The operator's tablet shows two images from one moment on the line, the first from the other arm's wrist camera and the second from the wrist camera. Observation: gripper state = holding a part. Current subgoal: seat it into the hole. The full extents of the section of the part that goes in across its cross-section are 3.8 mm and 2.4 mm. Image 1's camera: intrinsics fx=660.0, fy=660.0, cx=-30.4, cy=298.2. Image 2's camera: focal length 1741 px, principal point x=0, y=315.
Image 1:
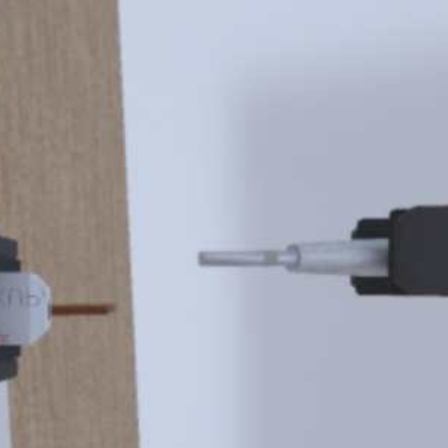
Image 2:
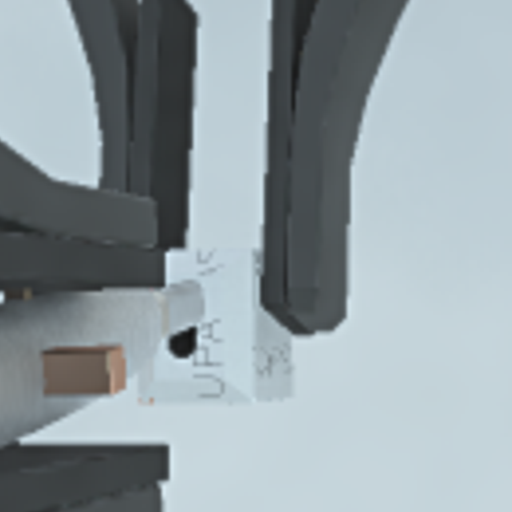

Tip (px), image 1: x=200, y=258
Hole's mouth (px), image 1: x=48, y=311
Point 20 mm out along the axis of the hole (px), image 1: x=168, y=311
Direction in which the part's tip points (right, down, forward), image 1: [-1.00, 0.00, 0.06]
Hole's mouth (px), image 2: x=181, y=336
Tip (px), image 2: x=190, y=302
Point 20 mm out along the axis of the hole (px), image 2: x=109, y=337
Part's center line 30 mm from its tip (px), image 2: x=53, y=354
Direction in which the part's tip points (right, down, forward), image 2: [0.39, -0.12, 0.91]
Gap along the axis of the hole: 25 mm
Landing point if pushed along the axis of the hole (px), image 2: x=269, y=305
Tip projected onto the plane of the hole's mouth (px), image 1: x=47, y=260

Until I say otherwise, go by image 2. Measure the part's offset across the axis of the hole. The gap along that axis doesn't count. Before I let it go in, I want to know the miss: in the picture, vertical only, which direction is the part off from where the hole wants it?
Up

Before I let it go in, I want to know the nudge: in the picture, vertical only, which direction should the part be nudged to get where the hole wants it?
Down

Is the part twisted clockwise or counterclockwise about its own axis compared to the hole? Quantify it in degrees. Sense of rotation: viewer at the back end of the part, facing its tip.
0°

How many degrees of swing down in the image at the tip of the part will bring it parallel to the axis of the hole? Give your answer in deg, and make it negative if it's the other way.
+7

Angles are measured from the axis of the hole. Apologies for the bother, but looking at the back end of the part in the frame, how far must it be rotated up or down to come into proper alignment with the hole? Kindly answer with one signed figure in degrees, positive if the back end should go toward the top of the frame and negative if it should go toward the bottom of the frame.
+7°

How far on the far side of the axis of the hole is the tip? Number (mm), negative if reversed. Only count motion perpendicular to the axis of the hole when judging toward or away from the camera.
-9

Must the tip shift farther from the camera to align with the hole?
Yes

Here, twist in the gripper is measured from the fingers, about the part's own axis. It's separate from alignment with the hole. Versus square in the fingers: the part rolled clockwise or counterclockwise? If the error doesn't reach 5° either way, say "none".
none
